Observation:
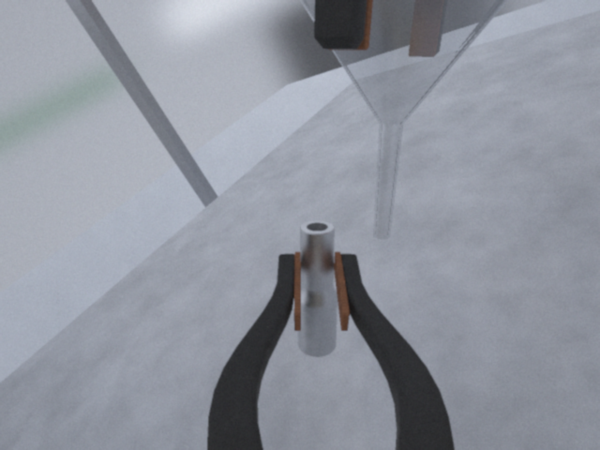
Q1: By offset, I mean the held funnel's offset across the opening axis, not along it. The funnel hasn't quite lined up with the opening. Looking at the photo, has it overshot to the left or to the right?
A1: It has overshot to the right.

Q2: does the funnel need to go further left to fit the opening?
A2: yes

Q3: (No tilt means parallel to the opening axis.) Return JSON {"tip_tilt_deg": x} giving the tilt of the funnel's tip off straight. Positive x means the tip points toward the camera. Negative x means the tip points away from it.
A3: {"tip_tilt_deg": 2}

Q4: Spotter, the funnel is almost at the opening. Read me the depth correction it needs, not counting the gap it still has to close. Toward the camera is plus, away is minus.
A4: -22.8 mm

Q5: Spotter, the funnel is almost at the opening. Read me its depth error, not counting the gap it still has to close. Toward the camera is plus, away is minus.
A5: +22.8 mm
